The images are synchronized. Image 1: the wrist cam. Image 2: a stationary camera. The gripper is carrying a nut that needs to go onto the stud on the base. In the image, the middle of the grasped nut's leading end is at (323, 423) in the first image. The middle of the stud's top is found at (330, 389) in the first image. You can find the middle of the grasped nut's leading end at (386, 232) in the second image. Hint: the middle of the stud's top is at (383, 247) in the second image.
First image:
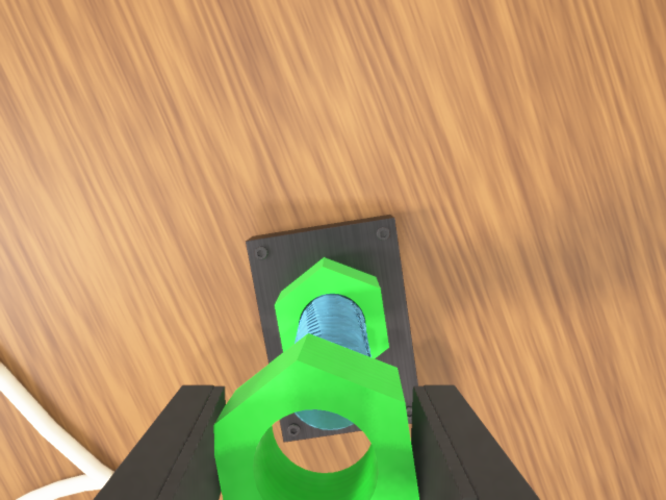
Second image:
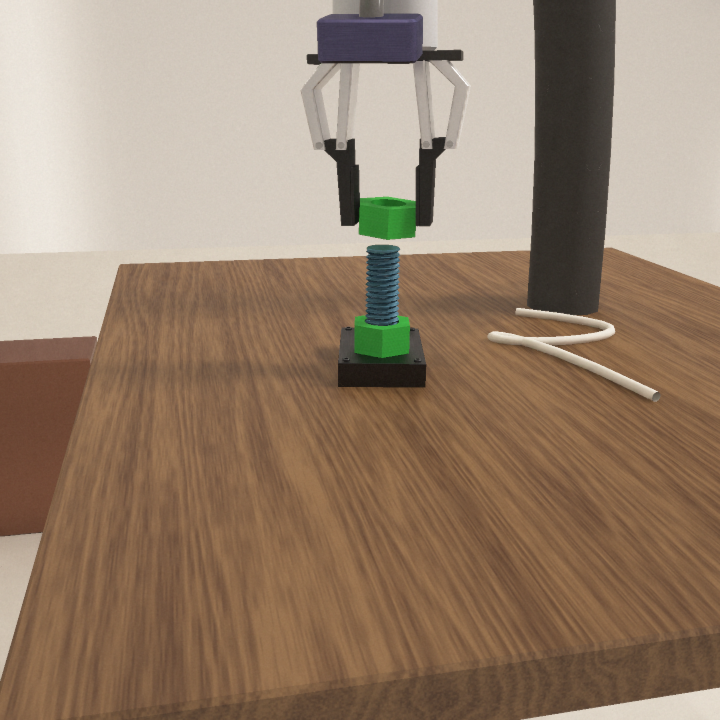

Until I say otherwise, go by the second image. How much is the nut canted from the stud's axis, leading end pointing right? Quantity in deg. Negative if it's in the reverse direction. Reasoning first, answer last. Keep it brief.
Leading end at (386, 232)
20 mm back along its center line: (388, 203)
If it were straight, that would be at (387, 203)
The difference has a component of 1.2 px right
At about 1.47 px/mm, that's 1.2 / 1.47 = 0.8 mm
Its back end leans asin(0.8 / 20) = 2° that way, so its leading end points left
Answer: -2
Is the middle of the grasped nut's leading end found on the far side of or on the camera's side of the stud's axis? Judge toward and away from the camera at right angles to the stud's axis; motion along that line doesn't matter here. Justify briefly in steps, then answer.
The second image: leading end at (386, 232), stud at (383, 247)
The first image: leading end at (323, 423), stud at (330, 389)
Let g be the gap along the axis, d the offset away from the second image's camera, and s the offset to the right in the second image
s ≈ 2.1 mm
In the second image it looks 10.3 mm out along the axis: 0.98 g + 0.18 d = 10.3
In the first image it looks 7.8 mm out along the axis: 0.42 g + 0.9 d + 0.15 s = 7.8
Solving: g = 9.8 mm, d = 3.7 mm
Answer: Far side
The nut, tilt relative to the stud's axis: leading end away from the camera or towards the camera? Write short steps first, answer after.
If it were straight, the nut would be seen about 81° from end-on
It's seen about 77° from end-on
Its back end leans 81 - 77 = 4° towards the camera, so its leading end points away from the camera
Answer: Away
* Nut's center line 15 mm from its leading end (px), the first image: (317, 455)
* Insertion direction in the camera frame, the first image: [0.00, -0.16, 0.99]
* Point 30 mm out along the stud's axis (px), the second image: (384, 203)
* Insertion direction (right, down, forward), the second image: [-0.01, 0.95, 0.31]
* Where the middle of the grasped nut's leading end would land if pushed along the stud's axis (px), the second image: (386, 246)
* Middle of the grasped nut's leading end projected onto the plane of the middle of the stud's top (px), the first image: (324, 404)
